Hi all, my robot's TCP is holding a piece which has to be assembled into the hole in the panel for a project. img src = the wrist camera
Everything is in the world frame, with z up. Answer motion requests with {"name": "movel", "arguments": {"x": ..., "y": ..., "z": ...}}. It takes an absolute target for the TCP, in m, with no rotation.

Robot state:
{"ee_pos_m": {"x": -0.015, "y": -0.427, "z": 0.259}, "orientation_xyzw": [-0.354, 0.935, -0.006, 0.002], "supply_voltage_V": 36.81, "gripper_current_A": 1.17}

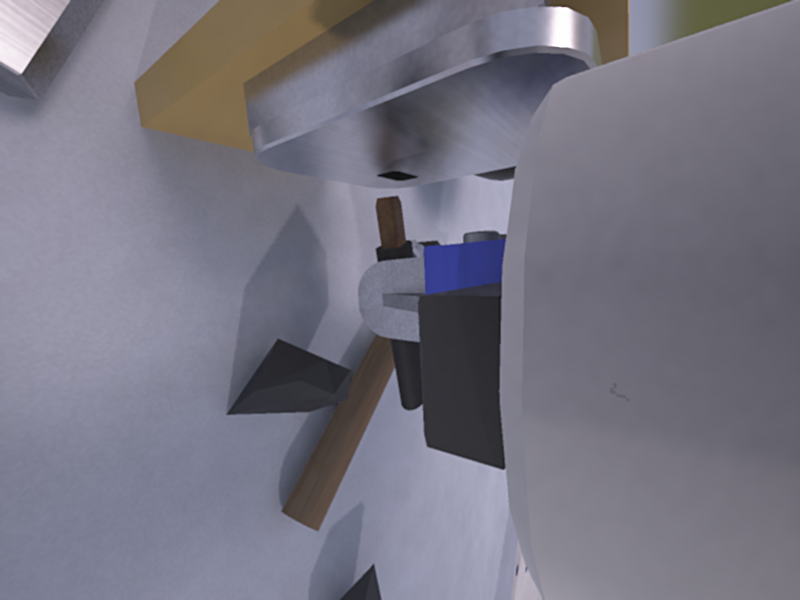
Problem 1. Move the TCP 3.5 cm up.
{"name": "movel", "arguments": {"x": -0.015, "y": -0.427, "z": 0.294}}
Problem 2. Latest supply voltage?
36.81 V
